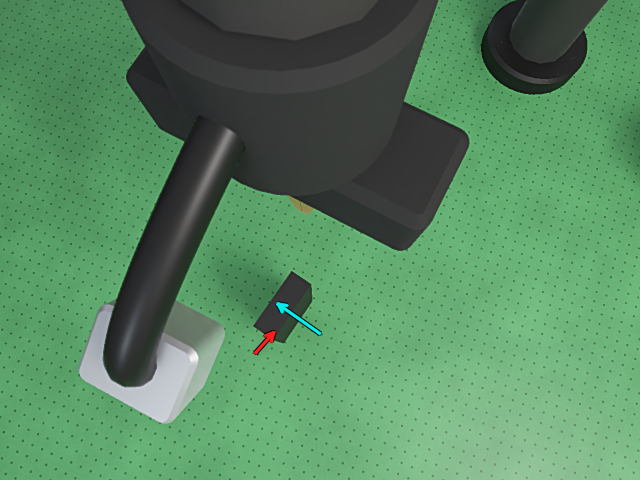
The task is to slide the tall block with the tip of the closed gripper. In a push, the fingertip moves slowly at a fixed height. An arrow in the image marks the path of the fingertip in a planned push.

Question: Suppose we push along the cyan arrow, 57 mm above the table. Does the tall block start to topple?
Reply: Yes
